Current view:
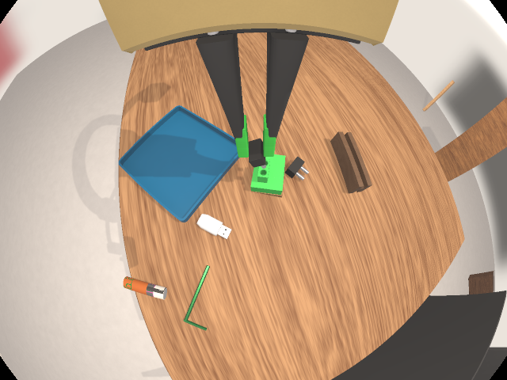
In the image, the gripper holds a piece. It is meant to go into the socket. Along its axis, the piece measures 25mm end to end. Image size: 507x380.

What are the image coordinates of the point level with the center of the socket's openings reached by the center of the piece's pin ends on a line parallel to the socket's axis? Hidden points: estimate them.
[263, 166]

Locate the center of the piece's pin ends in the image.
[263, 162]

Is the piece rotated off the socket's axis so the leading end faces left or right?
right

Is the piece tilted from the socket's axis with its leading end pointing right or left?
right

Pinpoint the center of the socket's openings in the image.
[263, 167]

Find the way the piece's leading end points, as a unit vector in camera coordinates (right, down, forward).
[0.41, 0.38, 0.83]

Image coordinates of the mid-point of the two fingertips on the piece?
[256, 150]

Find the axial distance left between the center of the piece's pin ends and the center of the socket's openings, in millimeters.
9.3 mm

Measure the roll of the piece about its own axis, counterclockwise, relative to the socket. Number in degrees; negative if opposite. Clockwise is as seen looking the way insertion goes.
10

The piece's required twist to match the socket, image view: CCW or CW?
CW

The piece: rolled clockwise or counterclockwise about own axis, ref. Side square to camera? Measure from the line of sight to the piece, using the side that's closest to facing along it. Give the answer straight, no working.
clockwise

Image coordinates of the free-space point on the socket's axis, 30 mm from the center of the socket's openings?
[264, 152]

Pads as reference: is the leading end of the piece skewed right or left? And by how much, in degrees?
right, 23 degrees

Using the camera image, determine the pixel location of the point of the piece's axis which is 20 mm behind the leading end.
[256, 151]
